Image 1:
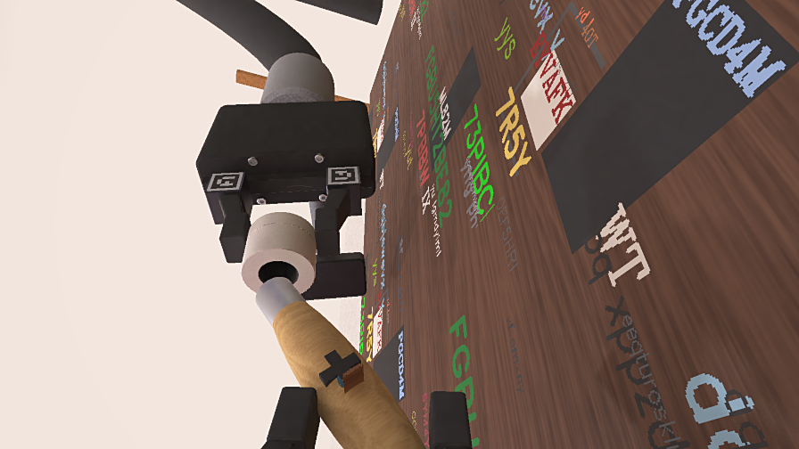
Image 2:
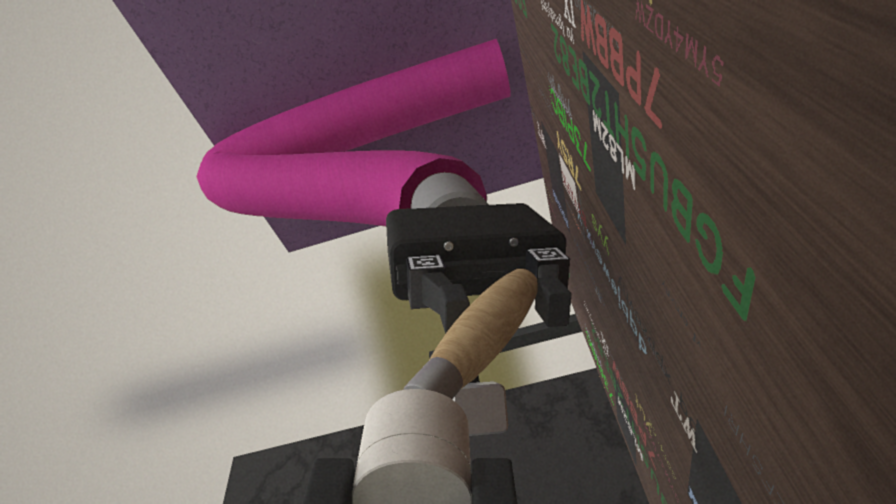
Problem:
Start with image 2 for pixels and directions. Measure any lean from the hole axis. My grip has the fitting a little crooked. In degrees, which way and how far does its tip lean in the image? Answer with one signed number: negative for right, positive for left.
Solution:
31°
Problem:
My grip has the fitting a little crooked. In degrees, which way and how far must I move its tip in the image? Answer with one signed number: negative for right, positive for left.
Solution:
-31°
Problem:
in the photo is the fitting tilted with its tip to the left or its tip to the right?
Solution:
left
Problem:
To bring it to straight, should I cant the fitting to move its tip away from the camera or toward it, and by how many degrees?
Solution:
Tip toward the camera, 3°
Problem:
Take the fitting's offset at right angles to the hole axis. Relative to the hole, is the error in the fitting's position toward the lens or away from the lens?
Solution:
Away from the lens
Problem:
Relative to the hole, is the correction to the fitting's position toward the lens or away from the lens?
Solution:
Toward the lens
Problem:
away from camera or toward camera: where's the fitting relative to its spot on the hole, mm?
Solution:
away from camera, 6 mm
